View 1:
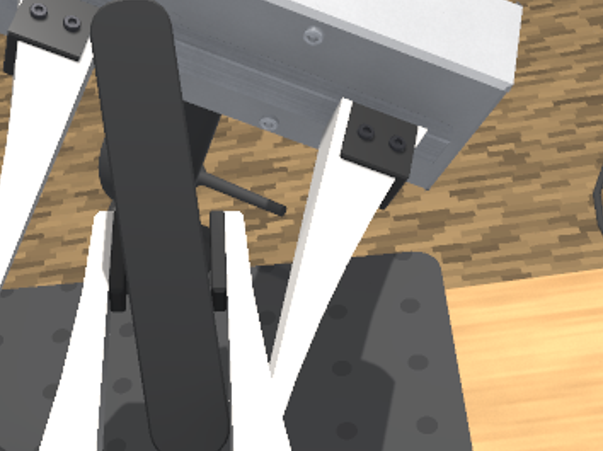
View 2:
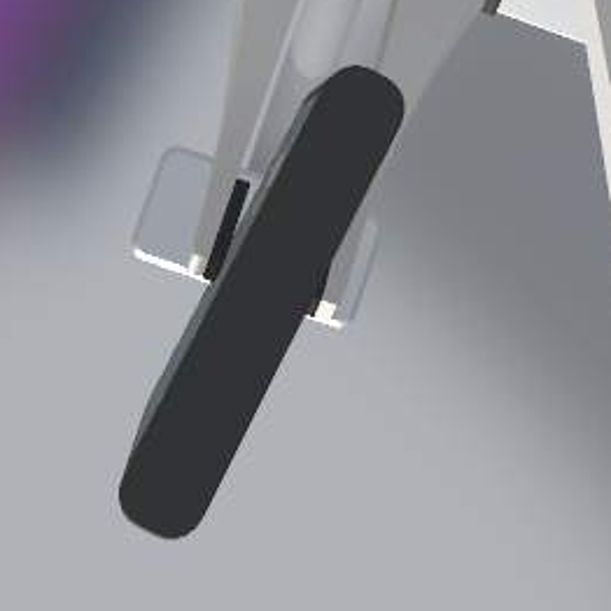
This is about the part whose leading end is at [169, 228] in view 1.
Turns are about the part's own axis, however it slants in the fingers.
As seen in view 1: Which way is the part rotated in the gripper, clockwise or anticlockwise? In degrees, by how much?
Anticlockwise, 8°
